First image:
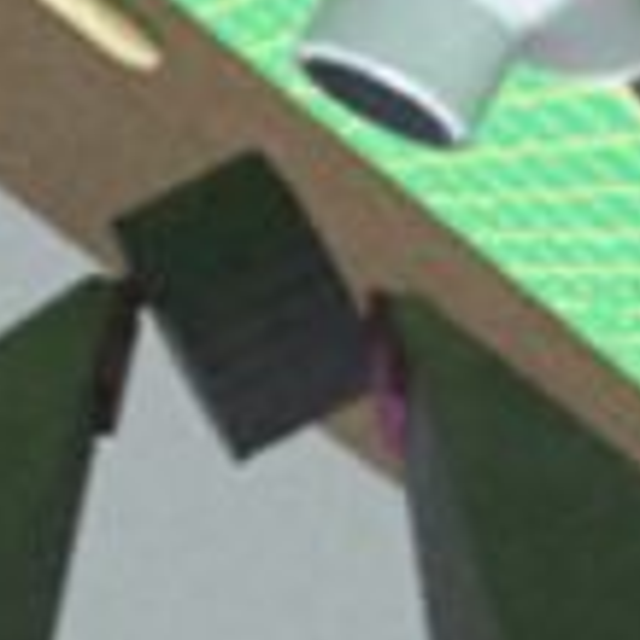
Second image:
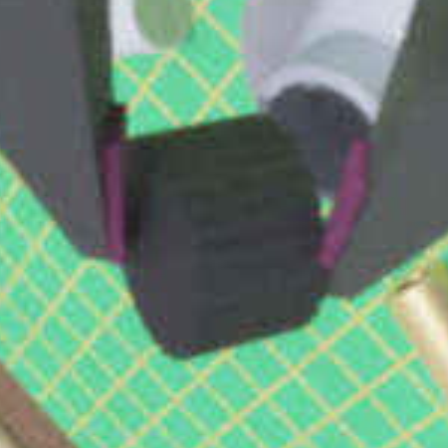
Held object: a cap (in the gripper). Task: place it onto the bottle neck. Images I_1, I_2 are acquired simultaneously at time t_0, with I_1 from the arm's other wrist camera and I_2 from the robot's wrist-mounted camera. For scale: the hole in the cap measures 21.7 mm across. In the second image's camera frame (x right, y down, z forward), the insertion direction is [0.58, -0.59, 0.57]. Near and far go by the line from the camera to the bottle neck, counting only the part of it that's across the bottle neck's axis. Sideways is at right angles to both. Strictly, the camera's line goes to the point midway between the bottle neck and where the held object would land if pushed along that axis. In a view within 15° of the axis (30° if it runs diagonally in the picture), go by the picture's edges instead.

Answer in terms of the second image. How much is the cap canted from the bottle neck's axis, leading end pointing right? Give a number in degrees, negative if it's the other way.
30
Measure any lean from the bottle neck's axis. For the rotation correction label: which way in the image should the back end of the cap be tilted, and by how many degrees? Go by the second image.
Right, 30°
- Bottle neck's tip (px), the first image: (377, 102)
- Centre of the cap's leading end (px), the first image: (315, 268)
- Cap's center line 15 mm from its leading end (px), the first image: (177, 340)
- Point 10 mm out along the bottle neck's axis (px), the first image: (329, 188)
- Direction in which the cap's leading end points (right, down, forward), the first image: [0.88, -0.45, 0.14]
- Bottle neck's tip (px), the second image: (322, 138)
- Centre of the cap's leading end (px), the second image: (272, 222)
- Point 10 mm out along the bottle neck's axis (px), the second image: (285, 177)
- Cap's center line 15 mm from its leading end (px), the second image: (157, 248)
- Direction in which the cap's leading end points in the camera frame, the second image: [0.93, -0.23, 0.30]
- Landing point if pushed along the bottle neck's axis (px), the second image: (339, 149)
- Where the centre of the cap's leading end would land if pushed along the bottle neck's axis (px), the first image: (400, 116)
